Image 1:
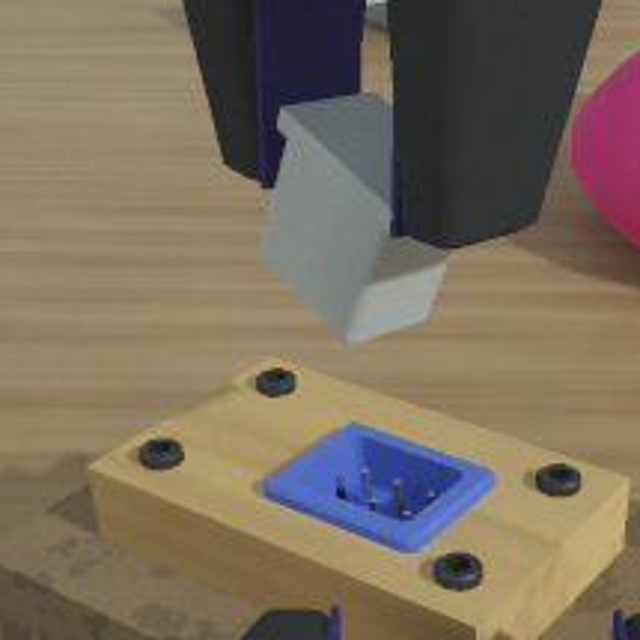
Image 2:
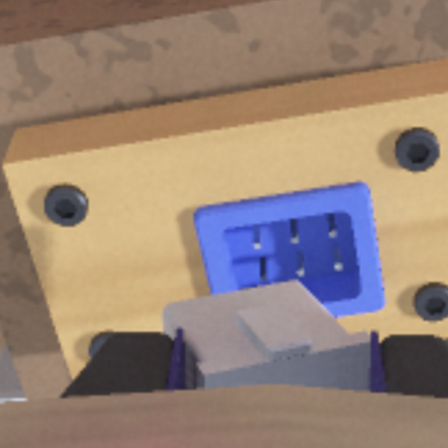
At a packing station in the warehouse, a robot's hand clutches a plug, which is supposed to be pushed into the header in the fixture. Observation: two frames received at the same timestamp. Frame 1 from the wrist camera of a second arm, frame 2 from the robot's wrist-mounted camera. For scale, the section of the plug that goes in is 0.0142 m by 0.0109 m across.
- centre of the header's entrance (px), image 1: [379, 476]
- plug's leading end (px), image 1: [342, 287]
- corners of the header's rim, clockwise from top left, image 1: [289, 479], [355, 433], [468, 473], [405, 524]
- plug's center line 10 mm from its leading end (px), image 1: [371, 197]
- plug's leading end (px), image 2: [233, 340]
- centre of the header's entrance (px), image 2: [291, 264]
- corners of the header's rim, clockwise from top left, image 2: [217, 230], [350, 209], [363, 297], [236, 316]
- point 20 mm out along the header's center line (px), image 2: [296, 368]
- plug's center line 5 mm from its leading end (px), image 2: [252, 364]
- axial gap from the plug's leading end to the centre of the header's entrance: 0.018 m
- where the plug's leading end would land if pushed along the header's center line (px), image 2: [236, 250]
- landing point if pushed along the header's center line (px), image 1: [352, 448]
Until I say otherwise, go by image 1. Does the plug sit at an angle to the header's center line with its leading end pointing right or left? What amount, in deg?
18 degrees left
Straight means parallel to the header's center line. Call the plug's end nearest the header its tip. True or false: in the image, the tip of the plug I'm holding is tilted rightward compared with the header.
False
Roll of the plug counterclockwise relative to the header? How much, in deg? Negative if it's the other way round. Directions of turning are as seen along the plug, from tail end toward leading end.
-10
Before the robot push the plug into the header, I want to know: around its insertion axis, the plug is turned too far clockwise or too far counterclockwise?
Too far clockwise
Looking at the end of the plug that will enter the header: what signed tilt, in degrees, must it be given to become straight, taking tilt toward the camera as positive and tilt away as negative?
12°
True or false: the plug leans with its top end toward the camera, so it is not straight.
True
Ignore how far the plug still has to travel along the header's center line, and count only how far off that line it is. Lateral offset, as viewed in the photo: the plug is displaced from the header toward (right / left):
Left
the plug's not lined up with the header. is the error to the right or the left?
to the left
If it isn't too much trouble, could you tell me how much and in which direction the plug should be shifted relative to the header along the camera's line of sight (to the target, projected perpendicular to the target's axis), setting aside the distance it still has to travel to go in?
6 mm toward the camera
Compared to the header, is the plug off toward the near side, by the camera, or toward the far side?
Toward the far side, 6 mm.
